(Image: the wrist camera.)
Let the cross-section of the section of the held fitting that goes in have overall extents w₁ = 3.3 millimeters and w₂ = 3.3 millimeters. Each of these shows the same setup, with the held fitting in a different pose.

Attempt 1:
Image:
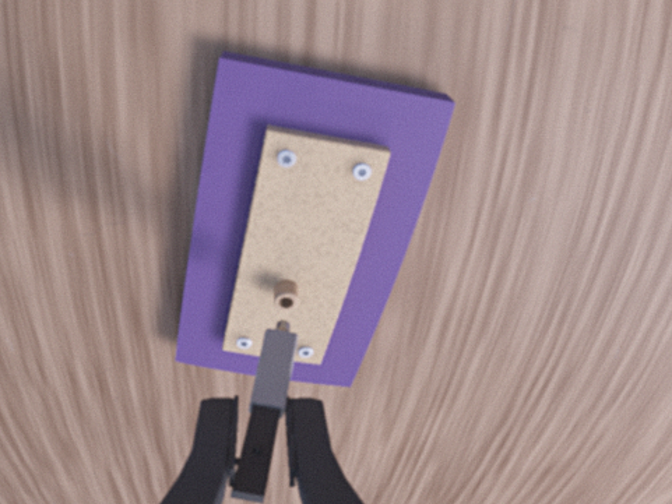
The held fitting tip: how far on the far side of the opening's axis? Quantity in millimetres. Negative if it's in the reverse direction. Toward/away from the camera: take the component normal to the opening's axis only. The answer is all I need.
+1

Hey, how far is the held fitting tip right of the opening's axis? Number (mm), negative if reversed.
-1

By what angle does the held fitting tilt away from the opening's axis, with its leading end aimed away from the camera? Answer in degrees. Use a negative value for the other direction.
+1

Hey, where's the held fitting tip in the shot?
(283, 324)

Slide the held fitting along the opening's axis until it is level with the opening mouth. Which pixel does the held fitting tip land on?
(283, 307)

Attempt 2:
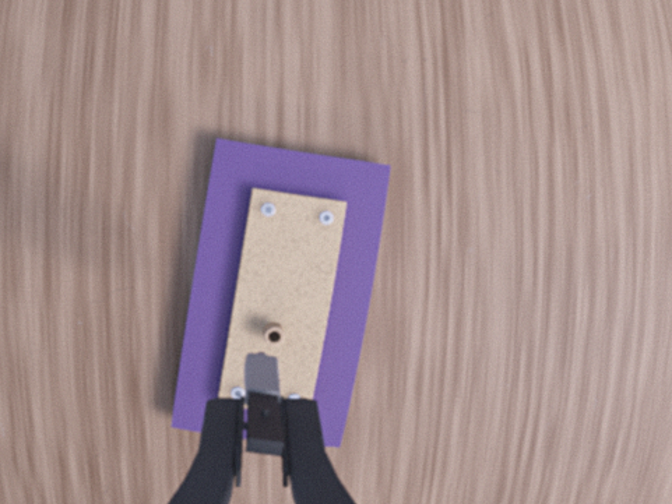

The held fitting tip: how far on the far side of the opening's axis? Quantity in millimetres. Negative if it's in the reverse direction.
-1

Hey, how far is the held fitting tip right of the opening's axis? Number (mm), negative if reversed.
-4

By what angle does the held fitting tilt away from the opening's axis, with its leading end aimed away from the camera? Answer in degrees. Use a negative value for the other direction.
0

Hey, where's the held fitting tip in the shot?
(260, 357)

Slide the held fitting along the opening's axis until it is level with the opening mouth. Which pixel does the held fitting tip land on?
(258, 334)

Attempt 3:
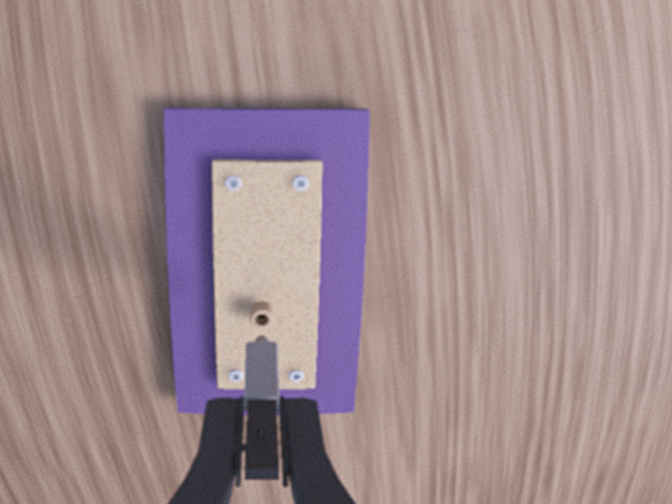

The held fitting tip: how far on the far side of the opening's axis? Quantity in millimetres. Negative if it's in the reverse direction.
0

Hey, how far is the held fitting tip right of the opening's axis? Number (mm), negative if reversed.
0

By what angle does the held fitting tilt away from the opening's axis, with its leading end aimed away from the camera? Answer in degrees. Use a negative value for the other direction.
0

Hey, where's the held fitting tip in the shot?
(261, 340)

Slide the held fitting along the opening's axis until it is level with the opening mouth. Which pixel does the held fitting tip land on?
(261, 320)

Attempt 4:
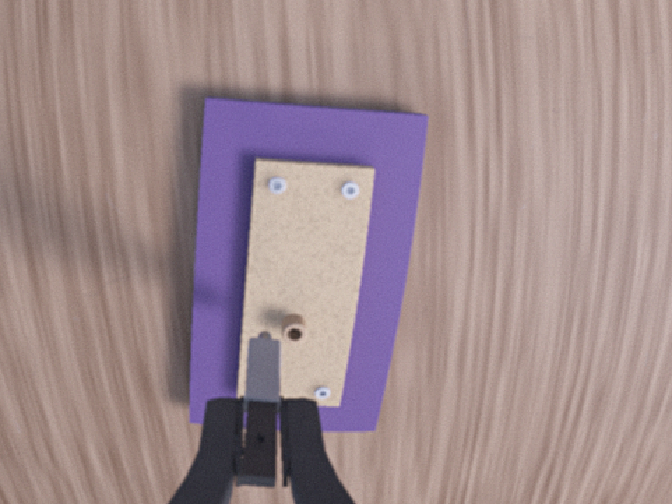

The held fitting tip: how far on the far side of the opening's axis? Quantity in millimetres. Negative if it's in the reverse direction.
0

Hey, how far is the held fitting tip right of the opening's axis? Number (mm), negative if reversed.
-7

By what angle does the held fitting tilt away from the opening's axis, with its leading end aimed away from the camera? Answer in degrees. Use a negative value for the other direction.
-2

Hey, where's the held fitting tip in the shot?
(264, 336)

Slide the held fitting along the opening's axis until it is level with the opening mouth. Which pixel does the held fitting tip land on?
(264, 334)

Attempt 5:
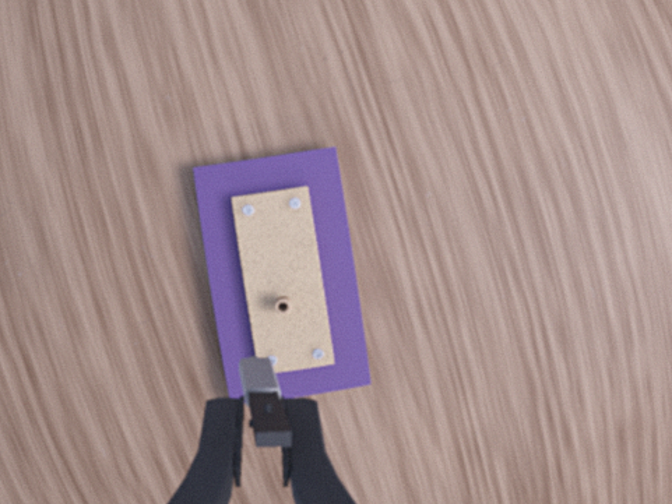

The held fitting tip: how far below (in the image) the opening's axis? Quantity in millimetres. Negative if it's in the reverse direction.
+1

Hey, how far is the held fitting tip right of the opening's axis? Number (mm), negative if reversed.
-7

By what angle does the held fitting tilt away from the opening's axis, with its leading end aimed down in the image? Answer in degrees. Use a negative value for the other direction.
+3

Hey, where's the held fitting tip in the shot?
(254, 361)

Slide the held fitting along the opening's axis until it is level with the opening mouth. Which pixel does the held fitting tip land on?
(262, 310)

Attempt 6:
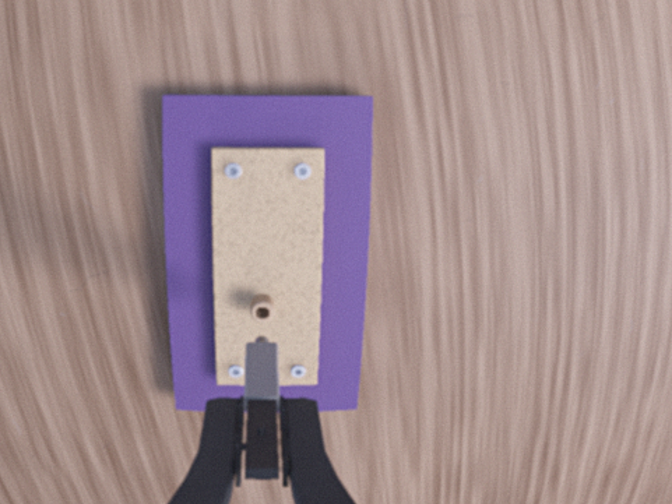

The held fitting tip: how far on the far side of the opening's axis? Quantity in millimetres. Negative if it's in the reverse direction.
+4

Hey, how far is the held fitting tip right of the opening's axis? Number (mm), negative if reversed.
0

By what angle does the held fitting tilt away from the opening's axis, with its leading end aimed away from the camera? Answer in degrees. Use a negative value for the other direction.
0

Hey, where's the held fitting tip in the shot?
(261, 341)

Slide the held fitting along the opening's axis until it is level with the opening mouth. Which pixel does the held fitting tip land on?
(261, 326)

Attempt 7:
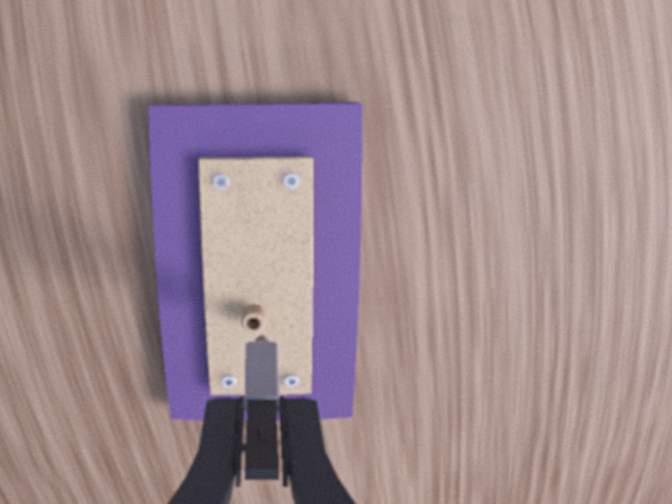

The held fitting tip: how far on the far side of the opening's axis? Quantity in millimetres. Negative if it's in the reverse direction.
+2

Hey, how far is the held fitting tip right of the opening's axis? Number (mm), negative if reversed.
+2

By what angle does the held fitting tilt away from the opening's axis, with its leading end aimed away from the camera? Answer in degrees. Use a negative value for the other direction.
0

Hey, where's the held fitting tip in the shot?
(261, 340)

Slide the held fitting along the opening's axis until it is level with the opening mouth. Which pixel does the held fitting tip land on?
(261, 329)
